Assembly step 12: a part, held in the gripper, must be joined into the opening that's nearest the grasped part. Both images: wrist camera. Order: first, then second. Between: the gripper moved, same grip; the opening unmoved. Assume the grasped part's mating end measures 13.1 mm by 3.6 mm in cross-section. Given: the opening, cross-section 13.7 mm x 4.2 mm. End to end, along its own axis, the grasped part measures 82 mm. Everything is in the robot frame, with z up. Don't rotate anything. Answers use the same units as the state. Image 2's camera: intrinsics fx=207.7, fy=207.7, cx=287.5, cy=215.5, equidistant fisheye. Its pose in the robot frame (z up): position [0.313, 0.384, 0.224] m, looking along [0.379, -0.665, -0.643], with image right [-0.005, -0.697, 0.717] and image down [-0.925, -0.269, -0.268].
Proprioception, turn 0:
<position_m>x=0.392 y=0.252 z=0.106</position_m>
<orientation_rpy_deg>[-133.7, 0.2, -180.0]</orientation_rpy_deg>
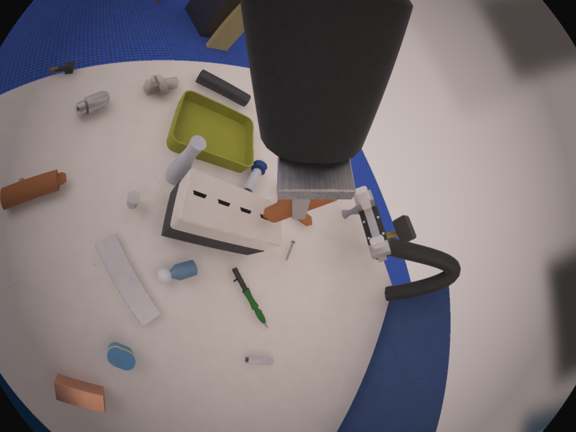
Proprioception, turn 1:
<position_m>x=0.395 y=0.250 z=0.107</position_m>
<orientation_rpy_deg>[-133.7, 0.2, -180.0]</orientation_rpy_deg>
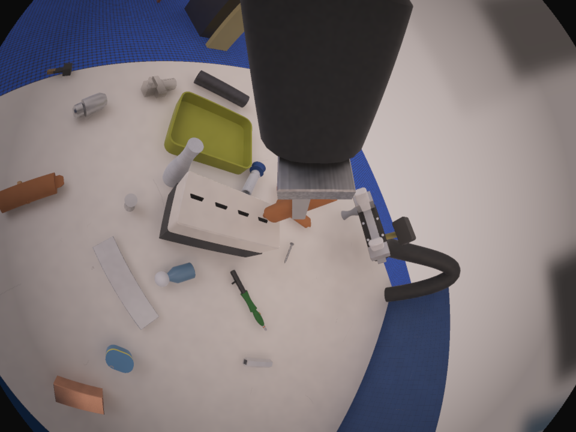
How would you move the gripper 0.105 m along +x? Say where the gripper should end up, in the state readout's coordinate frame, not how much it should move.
x=0.500 y=0.250 z=0.107
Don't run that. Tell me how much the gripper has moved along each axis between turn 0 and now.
x=0.003 y=-0.002 z=0.001
